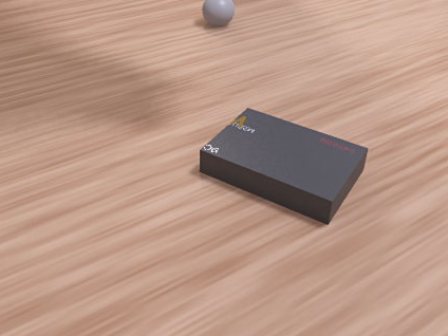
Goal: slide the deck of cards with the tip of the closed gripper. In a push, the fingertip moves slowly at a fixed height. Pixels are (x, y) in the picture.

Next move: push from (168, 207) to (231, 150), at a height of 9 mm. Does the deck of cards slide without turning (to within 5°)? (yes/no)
no
